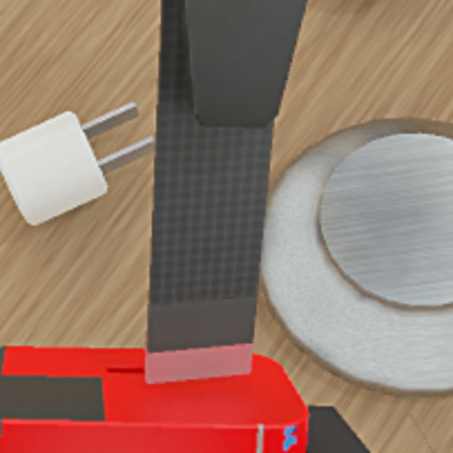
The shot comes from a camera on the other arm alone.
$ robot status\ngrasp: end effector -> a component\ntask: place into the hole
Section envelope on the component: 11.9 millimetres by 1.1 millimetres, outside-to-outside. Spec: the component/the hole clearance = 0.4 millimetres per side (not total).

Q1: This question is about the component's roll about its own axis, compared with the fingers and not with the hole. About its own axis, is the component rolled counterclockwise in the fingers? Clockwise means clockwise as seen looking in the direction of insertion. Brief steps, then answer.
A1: Across its tip, its midline runs from (145, 380) to (248, 370)
Square in the fingers, that would run from (144, 375) to (250, 375)
So it's rolled about 10° counterclockwise
Answer: yes
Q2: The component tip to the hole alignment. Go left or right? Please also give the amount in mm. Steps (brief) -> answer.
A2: Tip at (197, 375), hole at (162, 369)
Gap along the axis ≈ 1.4 mm
Pushed straight in, it lands at (197, 387)
Its miss has a component of 35.7 px right
Scale that way ≈ 8.77 px/mm
Offset = 35.7 / 8.77 = 4.1 mm
Answer: left, 4.1 mm
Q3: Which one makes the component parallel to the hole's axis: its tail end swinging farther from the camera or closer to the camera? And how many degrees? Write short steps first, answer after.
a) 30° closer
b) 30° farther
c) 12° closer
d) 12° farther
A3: If it were straight, the component would be seen about 67° from end-on
It's seen about 55° from end-on
Its tail end leans 67 - 55 = 12° closer to the camera, so its tip points farther from the camera
Answer: d
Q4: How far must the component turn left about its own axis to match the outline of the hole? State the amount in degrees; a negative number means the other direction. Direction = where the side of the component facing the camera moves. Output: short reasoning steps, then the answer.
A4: Across its tip, its midline runs from (145, 380) to (248, 370)
Matched to the hole, that would run from (144, 375) to (251, 375)
So it's rolled about 10° right
Answer: 10
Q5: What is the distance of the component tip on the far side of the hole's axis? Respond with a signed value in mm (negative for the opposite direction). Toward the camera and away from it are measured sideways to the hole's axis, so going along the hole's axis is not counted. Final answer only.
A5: -4.3
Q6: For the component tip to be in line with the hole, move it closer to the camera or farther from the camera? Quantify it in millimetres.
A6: farther, 4.3 mm
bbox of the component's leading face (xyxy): [144, 367, 250, 383]
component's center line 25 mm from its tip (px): (212, 169)
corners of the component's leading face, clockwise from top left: (144, 378), (246, 367), (250, 373), (147, 383)
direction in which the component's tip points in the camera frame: [0.01, 0.91, 0.41]
